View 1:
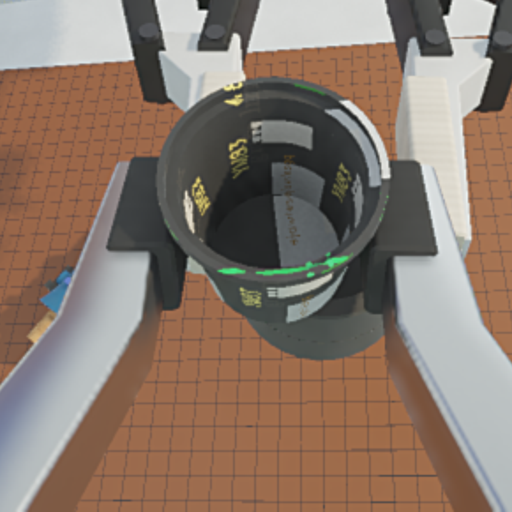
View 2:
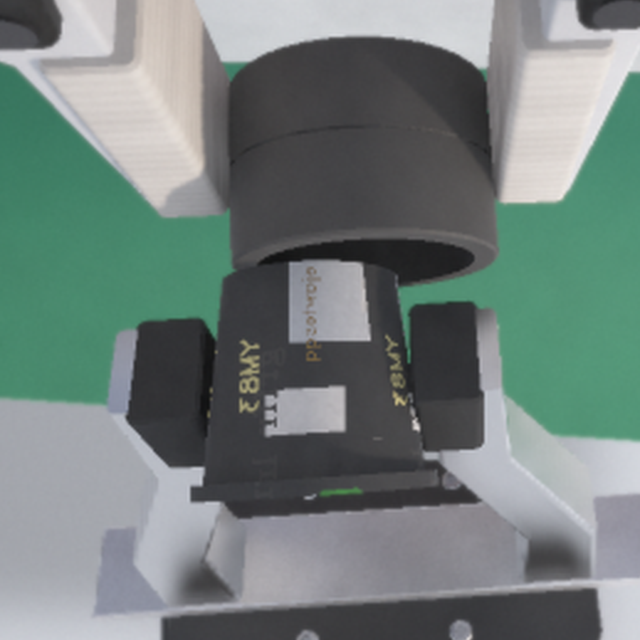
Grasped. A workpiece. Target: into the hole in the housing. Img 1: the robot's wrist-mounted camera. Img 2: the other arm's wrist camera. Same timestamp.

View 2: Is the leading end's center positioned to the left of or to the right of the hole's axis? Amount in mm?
7.6 mm left
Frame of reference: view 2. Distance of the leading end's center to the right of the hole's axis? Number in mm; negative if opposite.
-7.6
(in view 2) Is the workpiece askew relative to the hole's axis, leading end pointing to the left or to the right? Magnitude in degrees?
0°
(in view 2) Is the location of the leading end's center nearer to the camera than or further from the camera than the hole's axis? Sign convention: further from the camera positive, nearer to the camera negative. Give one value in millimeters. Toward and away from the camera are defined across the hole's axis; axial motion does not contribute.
7.4
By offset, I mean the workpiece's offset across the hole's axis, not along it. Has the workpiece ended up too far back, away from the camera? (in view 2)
Yes
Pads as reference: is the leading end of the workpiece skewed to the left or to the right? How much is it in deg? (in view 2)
0°
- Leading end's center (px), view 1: (275,253)
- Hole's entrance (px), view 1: (324,219)
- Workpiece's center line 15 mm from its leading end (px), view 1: (274,213)
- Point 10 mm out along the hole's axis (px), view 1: (327,192)
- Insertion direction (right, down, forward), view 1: [0.00, 0.59, 0.81]
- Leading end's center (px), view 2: (310,280)
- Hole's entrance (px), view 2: (367,265)
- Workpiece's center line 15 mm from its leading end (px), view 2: (313,390)
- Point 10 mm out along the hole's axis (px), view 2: (370,341)
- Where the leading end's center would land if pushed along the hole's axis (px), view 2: (310,278)
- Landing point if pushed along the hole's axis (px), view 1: (275,254)
